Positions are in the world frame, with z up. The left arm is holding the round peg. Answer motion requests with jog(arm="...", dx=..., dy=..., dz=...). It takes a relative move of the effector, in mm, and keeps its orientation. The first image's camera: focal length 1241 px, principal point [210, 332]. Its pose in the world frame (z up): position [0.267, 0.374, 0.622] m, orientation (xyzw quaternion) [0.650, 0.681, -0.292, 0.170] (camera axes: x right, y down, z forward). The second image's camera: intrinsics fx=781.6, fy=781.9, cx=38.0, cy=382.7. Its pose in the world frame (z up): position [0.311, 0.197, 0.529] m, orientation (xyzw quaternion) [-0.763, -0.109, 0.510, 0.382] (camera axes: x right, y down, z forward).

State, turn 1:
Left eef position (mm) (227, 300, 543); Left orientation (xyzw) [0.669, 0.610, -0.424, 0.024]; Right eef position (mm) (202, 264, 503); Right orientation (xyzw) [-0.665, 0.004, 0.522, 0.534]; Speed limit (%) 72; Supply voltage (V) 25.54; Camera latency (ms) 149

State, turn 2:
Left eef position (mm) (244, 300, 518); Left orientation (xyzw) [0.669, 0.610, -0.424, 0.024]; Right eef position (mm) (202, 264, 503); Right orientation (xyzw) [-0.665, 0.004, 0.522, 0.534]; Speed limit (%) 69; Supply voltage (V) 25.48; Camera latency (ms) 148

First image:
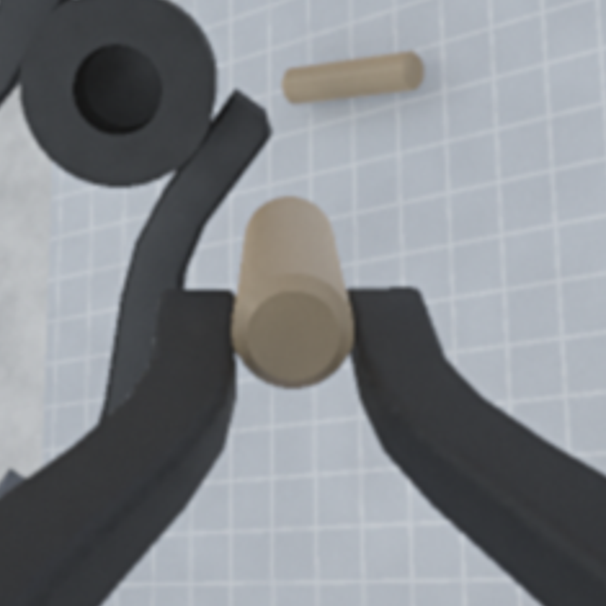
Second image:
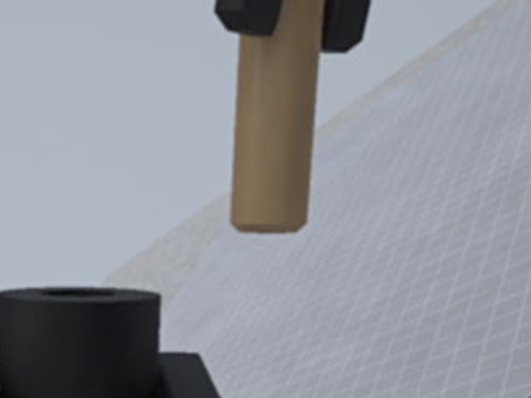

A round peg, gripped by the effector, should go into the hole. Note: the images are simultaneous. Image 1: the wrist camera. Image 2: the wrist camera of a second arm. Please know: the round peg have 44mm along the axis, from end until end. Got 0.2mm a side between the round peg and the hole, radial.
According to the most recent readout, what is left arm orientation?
[0.669, 0.610, -0.424, 0.024]

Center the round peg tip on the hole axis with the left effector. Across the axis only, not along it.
jog(arm="left", dx=-14, dy=-14, dz=19)

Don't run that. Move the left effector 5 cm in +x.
jog(arm="left", dx=50, dy=0, dz=0)
